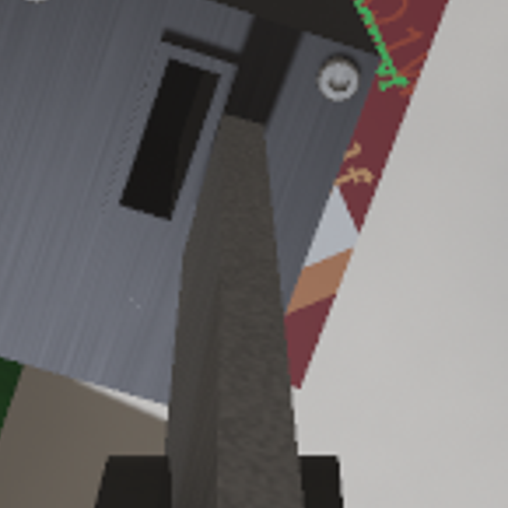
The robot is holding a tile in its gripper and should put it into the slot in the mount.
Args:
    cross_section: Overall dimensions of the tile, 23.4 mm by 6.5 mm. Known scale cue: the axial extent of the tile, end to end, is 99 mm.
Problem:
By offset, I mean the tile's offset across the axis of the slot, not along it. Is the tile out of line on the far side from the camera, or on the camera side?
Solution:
On the far side from the camera, 5.3 mm.
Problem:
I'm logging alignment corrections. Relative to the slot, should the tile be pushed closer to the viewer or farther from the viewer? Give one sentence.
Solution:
It should be pushed closer to the viewer.
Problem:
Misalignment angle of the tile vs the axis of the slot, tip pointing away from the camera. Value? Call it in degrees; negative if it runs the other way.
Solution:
1
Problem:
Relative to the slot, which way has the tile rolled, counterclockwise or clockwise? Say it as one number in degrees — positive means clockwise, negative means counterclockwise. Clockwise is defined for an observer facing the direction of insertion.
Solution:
-3
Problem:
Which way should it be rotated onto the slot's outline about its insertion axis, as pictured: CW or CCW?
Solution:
CW
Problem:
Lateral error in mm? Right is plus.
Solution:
9.0 mm
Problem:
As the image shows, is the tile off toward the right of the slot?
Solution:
Yes
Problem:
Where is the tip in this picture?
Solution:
(223, 189)
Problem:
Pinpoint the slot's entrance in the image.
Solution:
(169, 140)
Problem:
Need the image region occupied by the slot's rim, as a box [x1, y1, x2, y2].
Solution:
[121, 59, 218, 218]
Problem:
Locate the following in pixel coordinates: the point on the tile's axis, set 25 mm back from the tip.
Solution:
(222, 255)
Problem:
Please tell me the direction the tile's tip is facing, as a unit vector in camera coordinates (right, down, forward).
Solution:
[-0.04, -0.18, 0.98]
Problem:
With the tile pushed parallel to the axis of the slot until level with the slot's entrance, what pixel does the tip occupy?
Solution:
(223, 176)
